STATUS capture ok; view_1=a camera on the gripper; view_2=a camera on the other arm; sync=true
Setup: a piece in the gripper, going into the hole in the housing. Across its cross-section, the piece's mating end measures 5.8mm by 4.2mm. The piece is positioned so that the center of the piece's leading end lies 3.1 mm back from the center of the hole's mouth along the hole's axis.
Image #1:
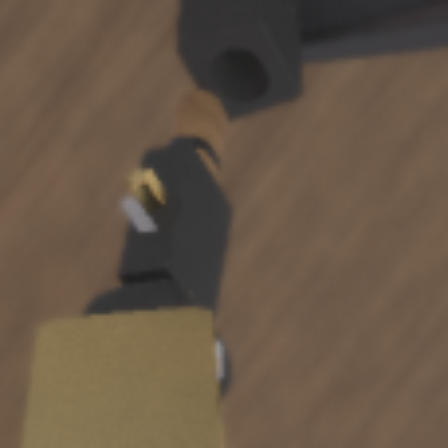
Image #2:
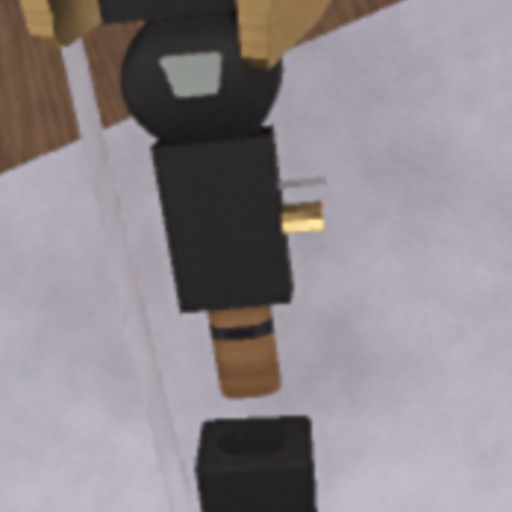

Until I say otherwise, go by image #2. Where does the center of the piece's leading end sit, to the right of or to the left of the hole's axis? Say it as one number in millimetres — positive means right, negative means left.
0.3
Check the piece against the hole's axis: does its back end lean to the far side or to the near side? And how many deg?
far side, 9.1 degrees
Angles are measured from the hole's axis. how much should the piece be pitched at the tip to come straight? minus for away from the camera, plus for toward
-9.1°
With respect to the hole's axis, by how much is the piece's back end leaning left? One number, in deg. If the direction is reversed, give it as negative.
2.3
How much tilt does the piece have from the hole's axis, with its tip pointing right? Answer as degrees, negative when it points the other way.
2.3
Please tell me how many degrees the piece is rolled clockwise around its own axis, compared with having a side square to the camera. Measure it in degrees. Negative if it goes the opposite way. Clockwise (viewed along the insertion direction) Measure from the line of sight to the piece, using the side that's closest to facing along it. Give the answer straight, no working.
8.4
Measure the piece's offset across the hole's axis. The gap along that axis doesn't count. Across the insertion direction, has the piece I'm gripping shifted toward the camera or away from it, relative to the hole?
It has shifted away from the camera.
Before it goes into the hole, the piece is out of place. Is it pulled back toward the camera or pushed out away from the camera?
Pushed out
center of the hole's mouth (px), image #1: [239, 75]
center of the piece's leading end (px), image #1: [203, 110]
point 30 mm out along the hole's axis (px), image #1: [235, 313]
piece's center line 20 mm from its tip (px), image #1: [170, 281]
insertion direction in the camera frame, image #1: [0.05, -0.75, 0.65]
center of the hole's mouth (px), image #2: [253, 440]
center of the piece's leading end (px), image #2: [251, 390]
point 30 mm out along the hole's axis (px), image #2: [216, 107]
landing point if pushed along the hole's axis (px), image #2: [254, 418]
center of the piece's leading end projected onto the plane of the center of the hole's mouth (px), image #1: [204, 89]
